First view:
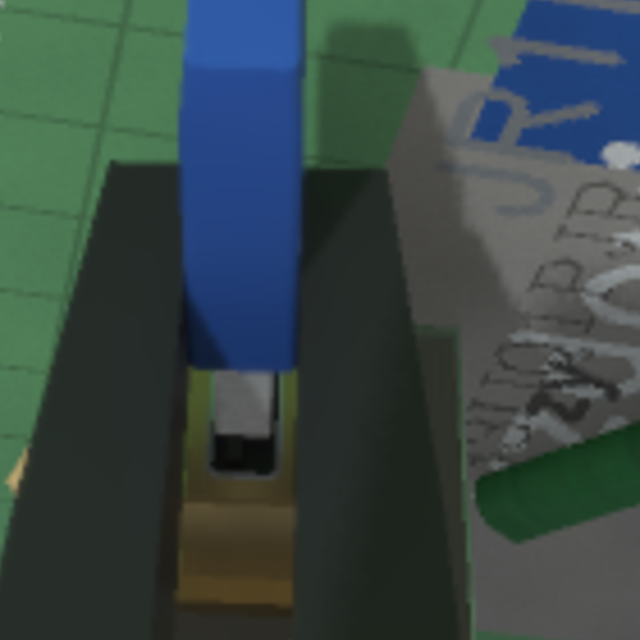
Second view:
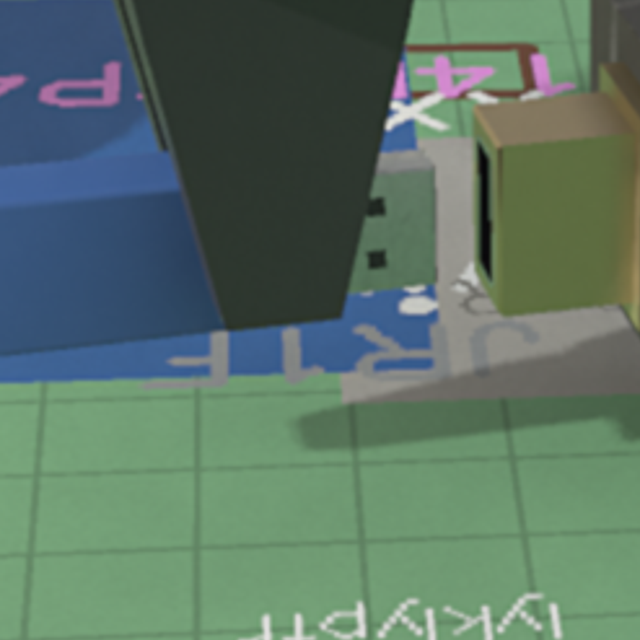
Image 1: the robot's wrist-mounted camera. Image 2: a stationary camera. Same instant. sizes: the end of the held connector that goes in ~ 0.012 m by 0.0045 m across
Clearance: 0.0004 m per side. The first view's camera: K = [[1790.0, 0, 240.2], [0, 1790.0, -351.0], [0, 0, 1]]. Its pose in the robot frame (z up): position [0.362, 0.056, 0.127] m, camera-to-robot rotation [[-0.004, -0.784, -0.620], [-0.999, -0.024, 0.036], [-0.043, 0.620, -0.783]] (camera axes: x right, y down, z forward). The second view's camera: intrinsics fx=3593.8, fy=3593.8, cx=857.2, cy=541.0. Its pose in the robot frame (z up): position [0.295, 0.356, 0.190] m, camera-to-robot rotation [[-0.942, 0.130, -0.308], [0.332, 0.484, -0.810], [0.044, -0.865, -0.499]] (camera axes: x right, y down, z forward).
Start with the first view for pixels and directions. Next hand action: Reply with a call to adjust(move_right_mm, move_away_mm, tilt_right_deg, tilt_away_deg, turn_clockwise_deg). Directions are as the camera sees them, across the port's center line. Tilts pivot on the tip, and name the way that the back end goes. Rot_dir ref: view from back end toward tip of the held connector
adjust(0.0, 0.0, 0, 0, 0)
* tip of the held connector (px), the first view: (246, 365)
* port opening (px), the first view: (246, 398)
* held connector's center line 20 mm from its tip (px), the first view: (245, 222)
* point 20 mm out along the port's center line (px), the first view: (246, 261)
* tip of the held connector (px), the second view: (431, 217)
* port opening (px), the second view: (485, 211)
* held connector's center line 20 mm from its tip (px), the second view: (216, 239)
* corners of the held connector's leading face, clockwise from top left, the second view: (424, 147), (436, 167), (438, 285), (426, 265)
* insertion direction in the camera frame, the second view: [0.94, -0.13, 0.31]
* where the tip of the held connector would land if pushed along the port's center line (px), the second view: (485, 211)
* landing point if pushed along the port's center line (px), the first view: (246, 398)

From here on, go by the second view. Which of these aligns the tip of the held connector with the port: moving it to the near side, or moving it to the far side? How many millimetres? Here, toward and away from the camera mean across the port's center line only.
0.0 mm
